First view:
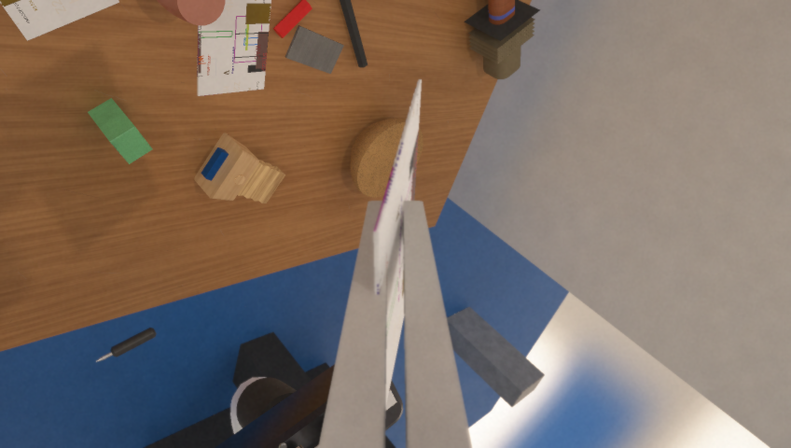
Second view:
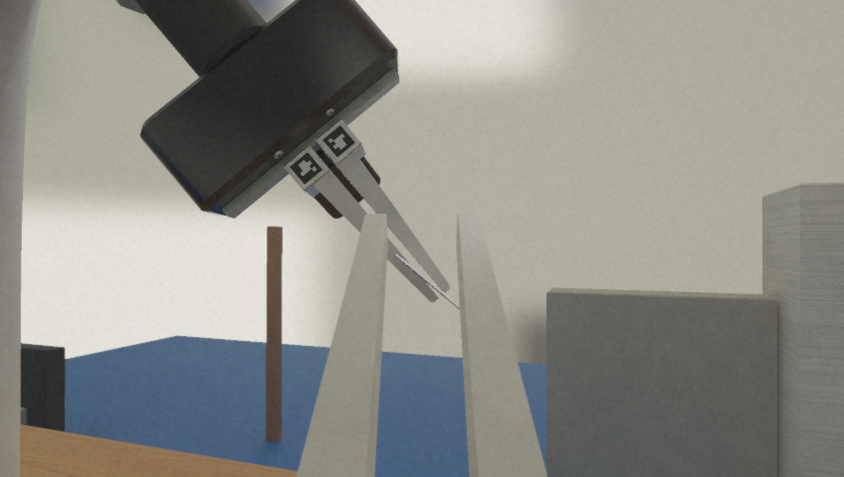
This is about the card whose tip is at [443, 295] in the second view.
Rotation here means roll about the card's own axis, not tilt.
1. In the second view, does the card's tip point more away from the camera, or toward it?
Toward
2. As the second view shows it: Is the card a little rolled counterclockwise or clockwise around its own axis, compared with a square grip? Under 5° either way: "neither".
Counterclockwise
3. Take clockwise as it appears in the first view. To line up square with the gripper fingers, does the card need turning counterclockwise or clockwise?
Counterclockwise
